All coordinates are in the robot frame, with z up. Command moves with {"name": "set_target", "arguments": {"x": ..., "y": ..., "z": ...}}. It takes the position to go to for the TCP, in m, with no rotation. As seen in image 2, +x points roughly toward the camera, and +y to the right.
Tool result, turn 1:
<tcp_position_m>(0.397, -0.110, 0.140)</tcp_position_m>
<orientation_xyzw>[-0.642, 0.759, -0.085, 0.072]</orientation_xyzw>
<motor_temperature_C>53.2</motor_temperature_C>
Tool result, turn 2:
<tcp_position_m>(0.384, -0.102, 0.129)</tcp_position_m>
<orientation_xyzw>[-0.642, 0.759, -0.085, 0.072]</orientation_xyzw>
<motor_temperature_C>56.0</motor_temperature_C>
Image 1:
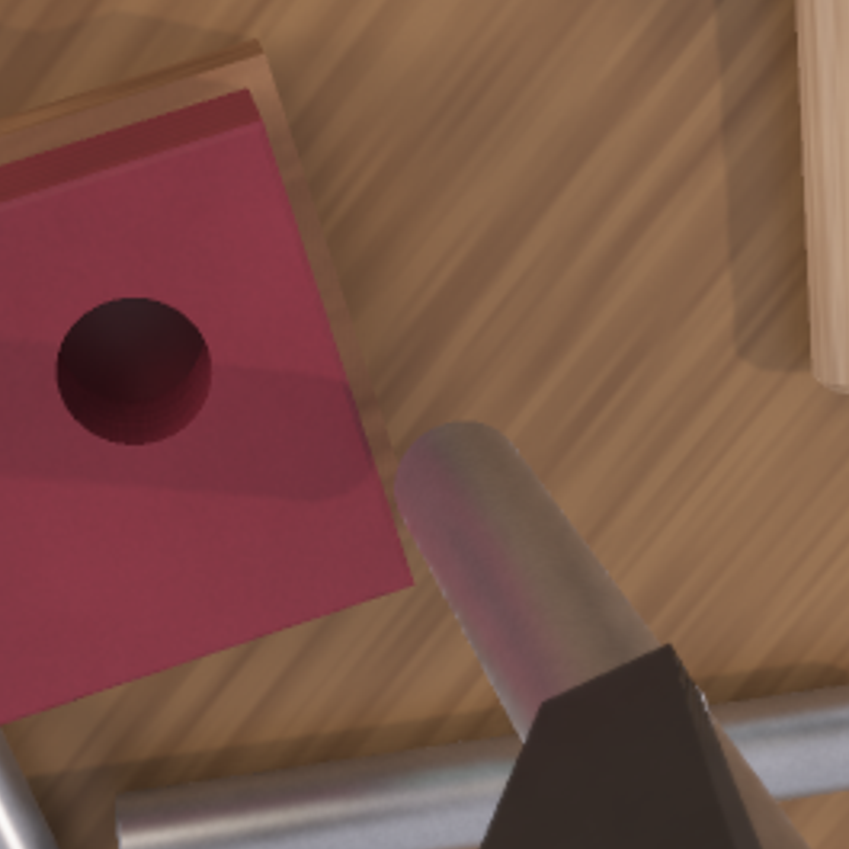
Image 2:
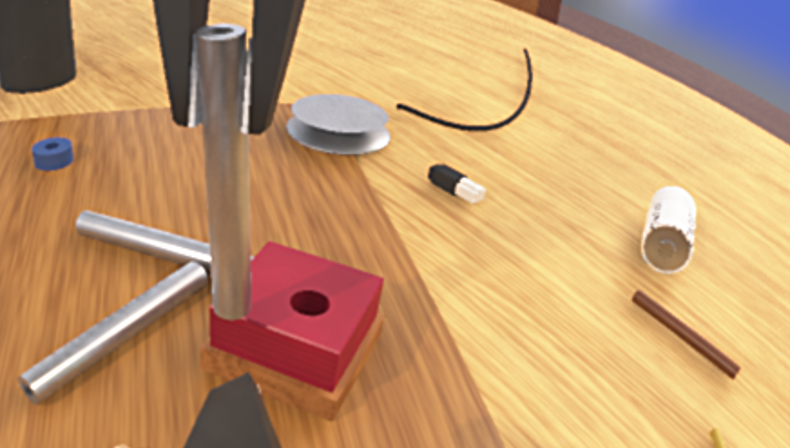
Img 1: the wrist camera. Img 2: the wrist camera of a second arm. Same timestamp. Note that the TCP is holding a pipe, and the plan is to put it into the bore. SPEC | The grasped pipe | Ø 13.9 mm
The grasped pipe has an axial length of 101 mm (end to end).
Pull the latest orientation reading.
[-0.642, 0.759, -0.085, 0.072]
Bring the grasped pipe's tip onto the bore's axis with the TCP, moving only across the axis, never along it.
{"name": "set_target", "arguments": {"x": 0.366, "y": -0.073, "z": 0.129}}
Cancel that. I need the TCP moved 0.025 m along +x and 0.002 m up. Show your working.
Now at (0.384, -0.102, 0.129)
Move by (0.025, 0.000, 0.002)
x: 0.384 + 0.025 = 0.409
y: -0.102 + 0.000 = -0.102
z: 0.129 + 0.002 = 0.131
So: {"name": "set_target", "arguments": {"x": 0.409, "y": -0.102, "z": 0.131}}
